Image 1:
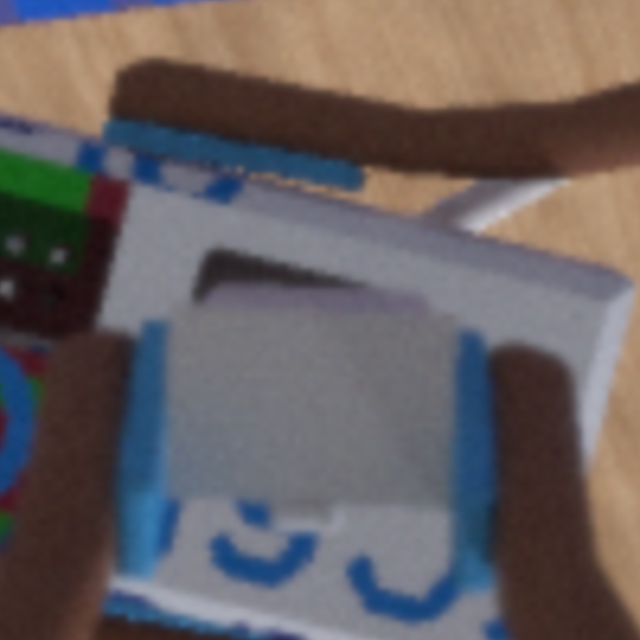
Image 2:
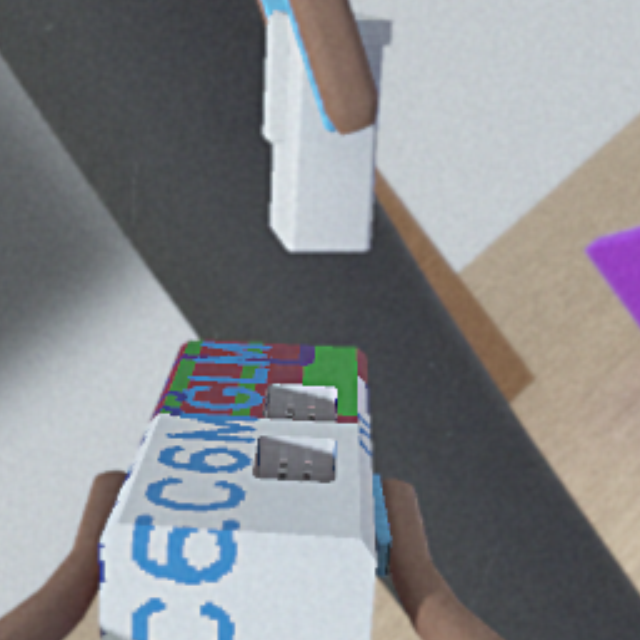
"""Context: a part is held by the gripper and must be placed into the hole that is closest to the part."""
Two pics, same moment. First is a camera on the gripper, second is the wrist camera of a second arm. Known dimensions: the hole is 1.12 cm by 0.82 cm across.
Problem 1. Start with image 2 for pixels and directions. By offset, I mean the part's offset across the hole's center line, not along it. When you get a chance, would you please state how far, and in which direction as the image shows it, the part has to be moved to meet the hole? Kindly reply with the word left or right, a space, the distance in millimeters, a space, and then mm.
left 1 mm
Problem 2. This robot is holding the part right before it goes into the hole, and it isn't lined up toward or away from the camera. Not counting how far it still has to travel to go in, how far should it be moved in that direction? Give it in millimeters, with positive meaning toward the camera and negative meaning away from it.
-2 mm
